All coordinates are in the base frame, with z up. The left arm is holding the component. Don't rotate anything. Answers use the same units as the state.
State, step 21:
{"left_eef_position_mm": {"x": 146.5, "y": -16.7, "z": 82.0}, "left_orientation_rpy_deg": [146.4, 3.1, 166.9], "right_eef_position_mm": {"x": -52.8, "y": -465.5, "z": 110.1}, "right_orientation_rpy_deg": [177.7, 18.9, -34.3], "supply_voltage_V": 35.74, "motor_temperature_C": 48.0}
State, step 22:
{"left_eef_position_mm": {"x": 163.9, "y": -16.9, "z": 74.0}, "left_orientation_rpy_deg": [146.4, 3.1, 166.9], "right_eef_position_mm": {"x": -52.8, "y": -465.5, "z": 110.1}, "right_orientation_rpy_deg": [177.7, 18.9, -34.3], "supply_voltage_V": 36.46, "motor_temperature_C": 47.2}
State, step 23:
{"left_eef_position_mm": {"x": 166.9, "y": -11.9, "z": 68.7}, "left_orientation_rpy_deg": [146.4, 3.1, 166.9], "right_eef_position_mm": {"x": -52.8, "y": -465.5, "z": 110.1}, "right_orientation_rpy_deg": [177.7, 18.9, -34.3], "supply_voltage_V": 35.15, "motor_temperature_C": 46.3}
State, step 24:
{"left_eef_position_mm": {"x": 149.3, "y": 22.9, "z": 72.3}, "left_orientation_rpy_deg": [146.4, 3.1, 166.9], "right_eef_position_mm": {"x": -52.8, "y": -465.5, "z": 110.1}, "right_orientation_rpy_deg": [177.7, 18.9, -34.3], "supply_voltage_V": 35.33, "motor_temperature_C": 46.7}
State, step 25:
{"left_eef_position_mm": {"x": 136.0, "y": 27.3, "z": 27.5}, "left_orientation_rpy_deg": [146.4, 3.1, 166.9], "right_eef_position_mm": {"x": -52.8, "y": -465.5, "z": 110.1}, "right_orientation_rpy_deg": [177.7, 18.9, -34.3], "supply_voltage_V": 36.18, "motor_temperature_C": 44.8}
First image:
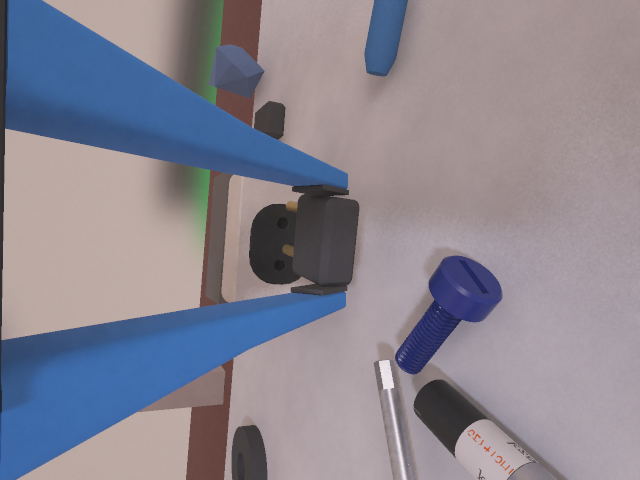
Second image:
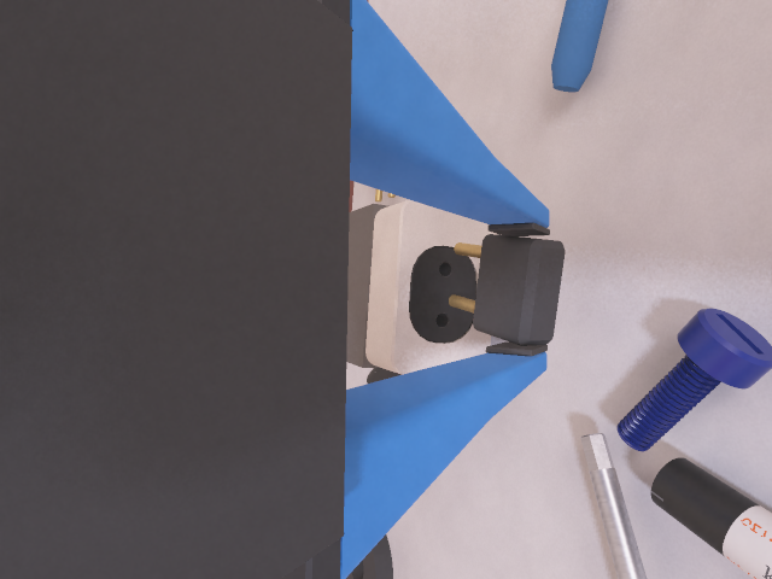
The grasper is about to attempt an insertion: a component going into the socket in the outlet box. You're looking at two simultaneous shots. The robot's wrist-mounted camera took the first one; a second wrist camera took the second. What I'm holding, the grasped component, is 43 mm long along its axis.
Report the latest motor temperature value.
44.8 C
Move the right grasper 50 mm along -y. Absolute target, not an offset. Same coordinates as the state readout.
{"x": -52.8, "y": -515.5, "z": 110.1}
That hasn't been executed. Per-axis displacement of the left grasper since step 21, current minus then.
{"x": -10.5, "y": 44.0, "z": -54.5}
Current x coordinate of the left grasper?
136.0
